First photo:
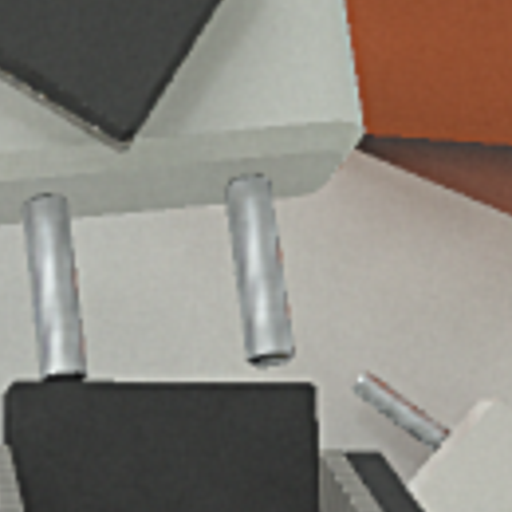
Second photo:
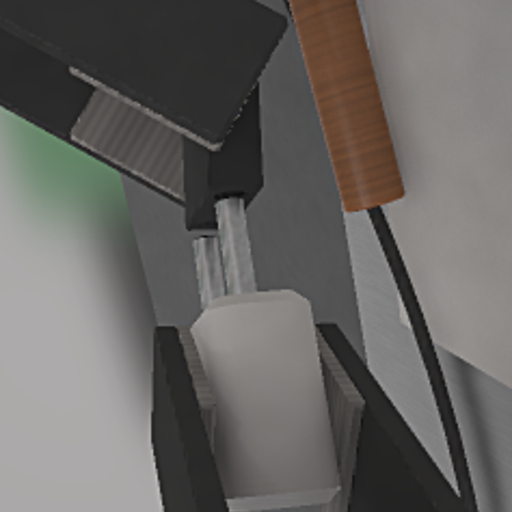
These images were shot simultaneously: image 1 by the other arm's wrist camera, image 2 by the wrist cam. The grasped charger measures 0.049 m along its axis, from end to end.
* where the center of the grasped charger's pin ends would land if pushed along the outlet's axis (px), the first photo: (168, 386)
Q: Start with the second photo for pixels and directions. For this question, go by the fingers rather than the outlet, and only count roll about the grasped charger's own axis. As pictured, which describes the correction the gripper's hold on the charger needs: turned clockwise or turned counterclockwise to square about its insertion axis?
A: It needs to be turned counterclockwise.
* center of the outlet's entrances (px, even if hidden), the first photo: (155, 387)
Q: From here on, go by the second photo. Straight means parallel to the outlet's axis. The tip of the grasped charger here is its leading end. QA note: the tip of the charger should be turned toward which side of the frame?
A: Right
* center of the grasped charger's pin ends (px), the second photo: (215, 220)
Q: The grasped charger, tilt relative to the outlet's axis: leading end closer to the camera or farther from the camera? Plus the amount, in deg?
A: 4° farther
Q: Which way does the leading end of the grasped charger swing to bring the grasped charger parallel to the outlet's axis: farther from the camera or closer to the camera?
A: closer
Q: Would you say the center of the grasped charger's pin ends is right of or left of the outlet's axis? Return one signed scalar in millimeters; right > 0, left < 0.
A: -0.9
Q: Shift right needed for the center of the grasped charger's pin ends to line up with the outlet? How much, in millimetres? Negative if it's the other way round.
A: 0.9
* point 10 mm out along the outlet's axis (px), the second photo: (223, 269)
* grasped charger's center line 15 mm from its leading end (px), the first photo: (148, 217)
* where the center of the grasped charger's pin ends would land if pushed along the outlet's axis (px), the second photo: (215, 213)
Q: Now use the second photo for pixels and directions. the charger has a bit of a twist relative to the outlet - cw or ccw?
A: cw
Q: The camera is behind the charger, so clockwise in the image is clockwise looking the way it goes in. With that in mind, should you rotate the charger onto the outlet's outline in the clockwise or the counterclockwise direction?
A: Rotate it in the counterclockwise direction.
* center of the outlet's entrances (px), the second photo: (220, 211)
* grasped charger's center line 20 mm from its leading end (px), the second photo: (232, 333)
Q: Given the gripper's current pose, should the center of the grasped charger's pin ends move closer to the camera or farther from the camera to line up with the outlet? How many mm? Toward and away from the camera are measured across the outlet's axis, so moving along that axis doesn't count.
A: 0.9 mm closer
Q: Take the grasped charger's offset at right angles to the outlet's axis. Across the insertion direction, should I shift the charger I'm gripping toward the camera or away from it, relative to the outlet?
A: I should shift it toward the camera.
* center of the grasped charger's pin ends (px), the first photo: (168, 372)
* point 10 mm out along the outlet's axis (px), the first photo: (154, 280)
